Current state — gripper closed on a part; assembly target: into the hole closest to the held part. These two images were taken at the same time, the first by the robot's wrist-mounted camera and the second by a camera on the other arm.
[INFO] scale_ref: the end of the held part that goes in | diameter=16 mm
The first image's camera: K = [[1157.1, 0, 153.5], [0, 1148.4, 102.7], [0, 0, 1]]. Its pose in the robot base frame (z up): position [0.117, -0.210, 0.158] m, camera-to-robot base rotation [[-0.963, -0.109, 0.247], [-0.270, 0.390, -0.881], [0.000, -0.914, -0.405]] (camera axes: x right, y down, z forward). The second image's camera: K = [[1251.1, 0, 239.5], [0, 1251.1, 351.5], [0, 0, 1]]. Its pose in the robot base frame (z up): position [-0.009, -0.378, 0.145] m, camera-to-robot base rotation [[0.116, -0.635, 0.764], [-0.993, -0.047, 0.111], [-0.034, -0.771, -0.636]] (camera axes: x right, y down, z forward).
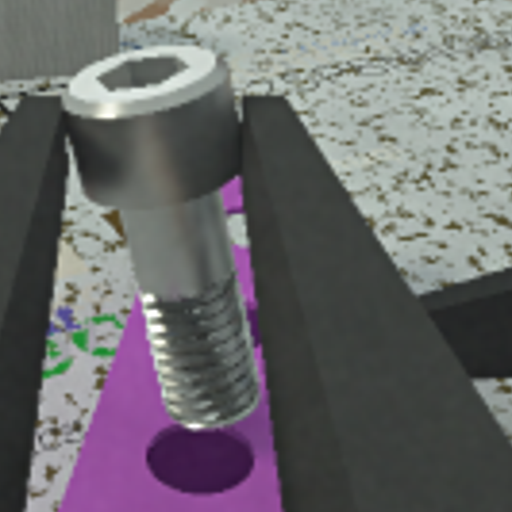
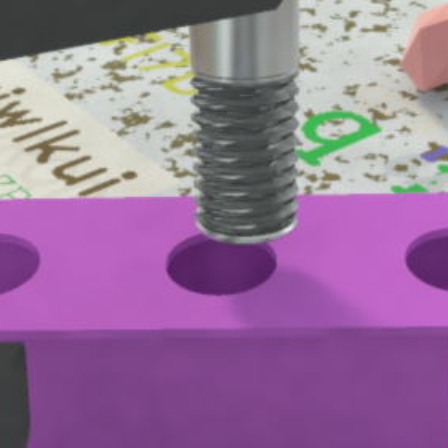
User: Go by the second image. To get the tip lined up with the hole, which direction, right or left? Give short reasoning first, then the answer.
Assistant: Tip at [246, 226], hole at [221, 262]
Gap along the axis ≈ 7.7 mm
Pushed straight in, it lands at [248, 267]
Its miss has a component of 26.6 px right
Scale that way ≈ 6.39 px/mm
Offset = 26.6 / 6.39 = 4.2 mm
So: Left
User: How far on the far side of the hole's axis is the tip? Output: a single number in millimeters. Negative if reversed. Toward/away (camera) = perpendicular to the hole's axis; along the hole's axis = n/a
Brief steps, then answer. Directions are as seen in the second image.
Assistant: The second image: tip at [246, 226], hole at [221, 262]
The first image: tip at [214, 401], hole at [200, 455]
Let g be the gap along the axis, d the offset away from the second image's camera, and s the offset to the right in the second image
s ≈ 4.2 mm
In the second image it looks 5.2 mm out along the axis: 0.82 g + 0.58 d - 0.01 s = 5.2
In the first image it looks 2.1 mm across the axis (right is positive): -1.0 d + 0.08 s = 2.1
Solving: g = 7.6 mm, d = -1.8 mm
So: -1.8
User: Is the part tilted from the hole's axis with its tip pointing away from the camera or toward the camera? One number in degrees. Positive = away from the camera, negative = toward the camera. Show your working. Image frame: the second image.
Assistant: Tip at [246, 226]
30 mm back along its center line: [243, 27]
If it were straight, that would be at [239, 42]
The difference has a component of 19.3 px away from the camera
At about 3.18 px/mm, that's 19.3 / 3.18 = 6.1 mm
Its tail end leans asin(6.1 / 30) = 12° that way, so its tip points toward the camera
So: -12
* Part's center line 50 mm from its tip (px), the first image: [152, 120]
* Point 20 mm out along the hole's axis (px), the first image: [202, 353]
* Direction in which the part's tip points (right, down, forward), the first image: [0.20, 0.92, 0.35]
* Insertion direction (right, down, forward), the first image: [0.00, 0.91, 0.40]
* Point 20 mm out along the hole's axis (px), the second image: [215, 150]
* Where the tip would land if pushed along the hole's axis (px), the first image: [213, 439]
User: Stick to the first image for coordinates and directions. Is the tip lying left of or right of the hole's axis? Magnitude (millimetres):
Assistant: Right, 2.0 mm
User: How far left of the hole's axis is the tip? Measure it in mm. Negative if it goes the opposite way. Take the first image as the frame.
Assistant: -2.0
